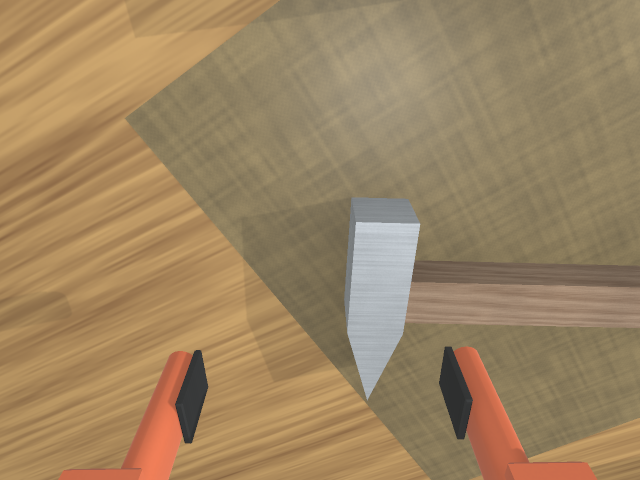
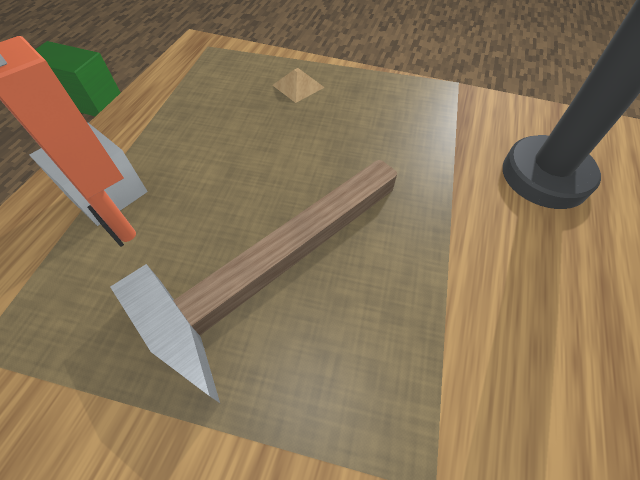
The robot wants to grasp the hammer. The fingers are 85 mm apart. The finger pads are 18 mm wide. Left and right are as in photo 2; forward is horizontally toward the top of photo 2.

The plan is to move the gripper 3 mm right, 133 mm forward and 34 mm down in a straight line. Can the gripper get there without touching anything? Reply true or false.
true
